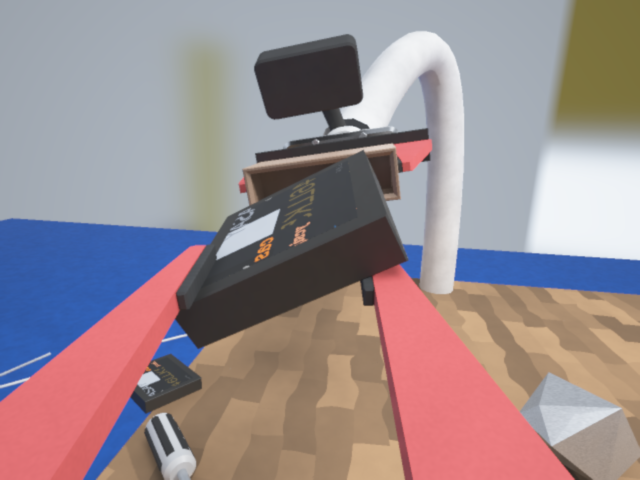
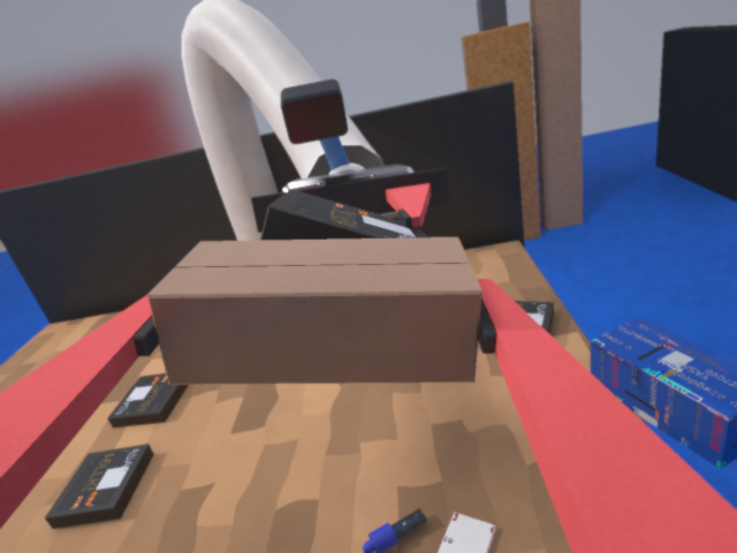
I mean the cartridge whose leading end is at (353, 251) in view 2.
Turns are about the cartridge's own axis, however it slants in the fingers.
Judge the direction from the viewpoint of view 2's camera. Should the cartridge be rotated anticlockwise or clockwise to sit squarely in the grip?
Anticlockwise
